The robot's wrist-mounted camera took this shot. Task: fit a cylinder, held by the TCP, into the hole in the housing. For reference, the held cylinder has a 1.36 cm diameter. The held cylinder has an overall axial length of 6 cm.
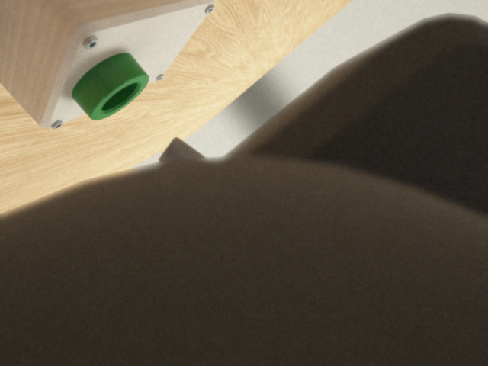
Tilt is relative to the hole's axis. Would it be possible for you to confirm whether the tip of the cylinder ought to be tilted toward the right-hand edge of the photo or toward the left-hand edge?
It ought to be tilted toward the right-hand edge.
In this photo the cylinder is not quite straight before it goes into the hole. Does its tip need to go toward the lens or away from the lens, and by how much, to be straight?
Away from the lens, 6.4°
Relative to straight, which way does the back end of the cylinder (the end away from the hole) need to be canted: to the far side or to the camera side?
Camera side
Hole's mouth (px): (121, 98)
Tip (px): (166, 148)
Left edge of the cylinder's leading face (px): (158, 159)
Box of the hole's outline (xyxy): [102, 84, 139, 112]
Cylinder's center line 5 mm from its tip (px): (176, 155)
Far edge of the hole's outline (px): (125, 102)
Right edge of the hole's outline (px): (138, 85)
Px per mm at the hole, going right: 2.5
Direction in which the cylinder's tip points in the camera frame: [-0.77, -0.56, -0.29]
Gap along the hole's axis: 26 mm
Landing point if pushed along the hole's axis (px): (124, 98)
